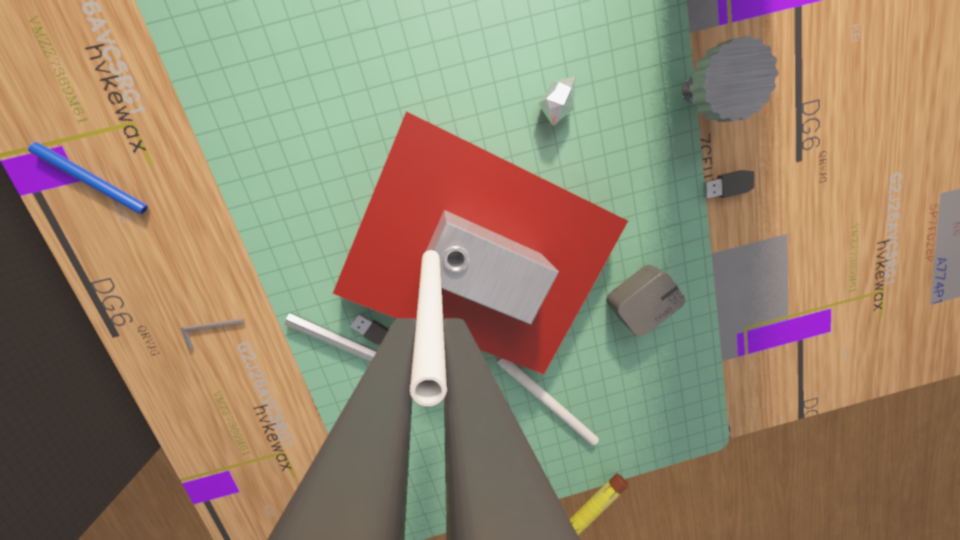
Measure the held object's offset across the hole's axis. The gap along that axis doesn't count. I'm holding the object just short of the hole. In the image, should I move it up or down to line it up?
down
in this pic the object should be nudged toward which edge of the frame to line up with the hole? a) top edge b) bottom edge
b
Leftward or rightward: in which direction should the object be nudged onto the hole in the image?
Rightward
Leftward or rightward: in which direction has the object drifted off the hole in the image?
Leftward
